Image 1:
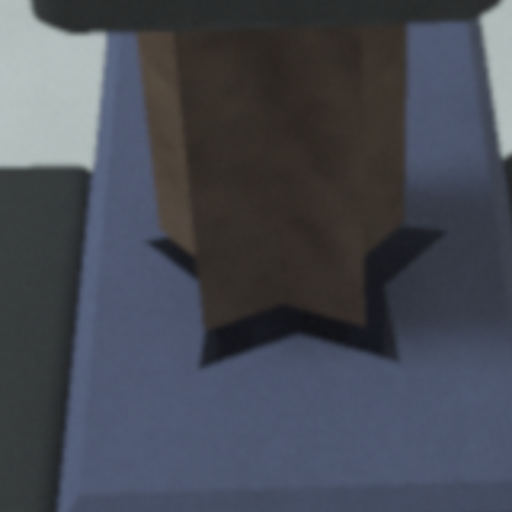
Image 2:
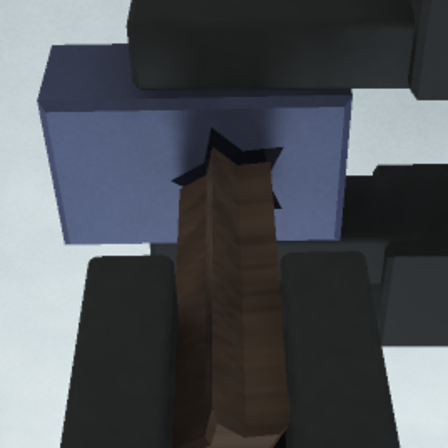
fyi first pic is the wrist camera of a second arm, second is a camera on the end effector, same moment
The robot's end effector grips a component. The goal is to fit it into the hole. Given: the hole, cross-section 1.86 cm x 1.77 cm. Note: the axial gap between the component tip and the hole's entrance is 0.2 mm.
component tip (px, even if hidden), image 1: (282, 262)
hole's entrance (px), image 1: (297, 270)
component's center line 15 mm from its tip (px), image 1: (272, 59)
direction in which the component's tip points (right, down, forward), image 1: [0.02, 0.69, 0.73]
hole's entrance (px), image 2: (232, 179)
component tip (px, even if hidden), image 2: (229, 184)
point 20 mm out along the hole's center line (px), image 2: (234, 261)
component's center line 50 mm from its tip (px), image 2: (234, 428)
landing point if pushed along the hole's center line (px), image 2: (229, 184)
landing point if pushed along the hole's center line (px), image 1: (283, 264)
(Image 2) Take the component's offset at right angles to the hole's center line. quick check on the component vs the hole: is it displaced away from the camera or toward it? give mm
away from the camera, 1 mm
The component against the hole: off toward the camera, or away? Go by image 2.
away
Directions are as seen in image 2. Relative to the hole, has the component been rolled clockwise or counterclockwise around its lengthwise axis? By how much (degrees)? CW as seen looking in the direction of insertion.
0°
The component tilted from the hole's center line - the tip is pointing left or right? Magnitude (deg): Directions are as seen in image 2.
0°
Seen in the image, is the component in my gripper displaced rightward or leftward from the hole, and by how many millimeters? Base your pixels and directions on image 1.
Leftward, 1 mm
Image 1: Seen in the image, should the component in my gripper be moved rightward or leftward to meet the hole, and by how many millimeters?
Rightward, 1 mm
